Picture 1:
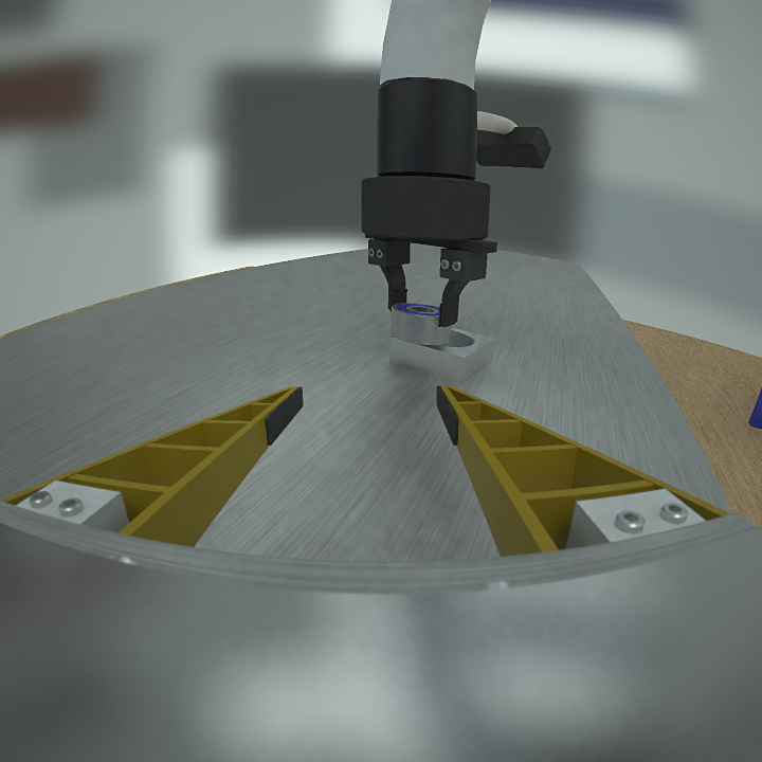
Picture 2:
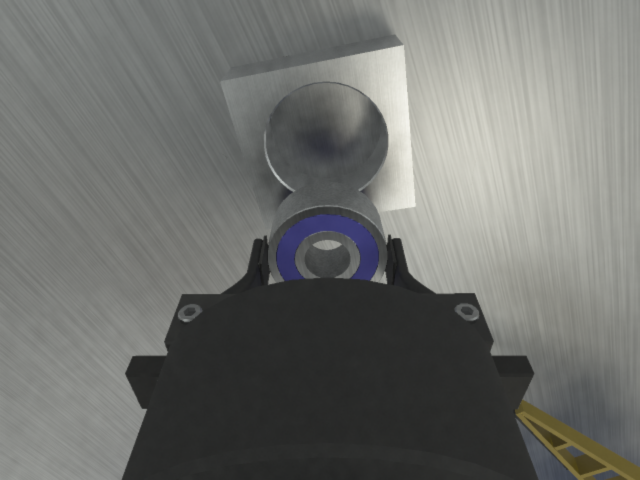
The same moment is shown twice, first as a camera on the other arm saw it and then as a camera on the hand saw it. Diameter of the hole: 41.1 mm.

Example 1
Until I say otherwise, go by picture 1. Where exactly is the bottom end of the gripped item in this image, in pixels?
(419, 335)
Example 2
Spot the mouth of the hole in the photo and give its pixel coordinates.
(446, 337)
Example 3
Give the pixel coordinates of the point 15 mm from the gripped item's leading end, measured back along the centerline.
(422, 313)
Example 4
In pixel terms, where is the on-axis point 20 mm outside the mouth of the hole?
(449, 310)
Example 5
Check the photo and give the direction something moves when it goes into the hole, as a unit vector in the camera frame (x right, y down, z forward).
[-0.05, 0.91, 0.41]
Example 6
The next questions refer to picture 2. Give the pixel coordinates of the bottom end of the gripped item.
(326, 232)
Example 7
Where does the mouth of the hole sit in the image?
(326, 146)
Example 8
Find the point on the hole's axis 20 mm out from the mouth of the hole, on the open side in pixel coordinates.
(326, 171)
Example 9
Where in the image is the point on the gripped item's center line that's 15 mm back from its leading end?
(327, 255)
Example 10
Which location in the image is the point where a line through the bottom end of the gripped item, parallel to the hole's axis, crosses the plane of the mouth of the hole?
(326, 222)
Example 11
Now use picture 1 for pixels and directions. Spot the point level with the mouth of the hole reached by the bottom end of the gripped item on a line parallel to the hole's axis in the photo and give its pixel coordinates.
(418, 345)
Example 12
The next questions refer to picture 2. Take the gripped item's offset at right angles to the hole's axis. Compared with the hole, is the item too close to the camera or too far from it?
Too far
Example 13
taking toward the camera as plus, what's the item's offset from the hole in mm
-30.5 mm
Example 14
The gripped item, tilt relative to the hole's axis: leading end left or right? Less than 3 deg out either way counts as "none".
none
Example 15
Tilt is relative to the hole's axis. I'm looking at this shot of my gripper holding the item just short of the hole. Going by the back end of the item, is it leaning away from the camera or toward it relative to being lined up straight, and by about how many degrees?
Toward the camera, 2.5°
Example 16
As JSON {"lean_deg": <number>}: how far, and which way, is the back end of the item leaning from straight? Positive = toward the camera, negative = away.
{"lean_deg": 2.5}
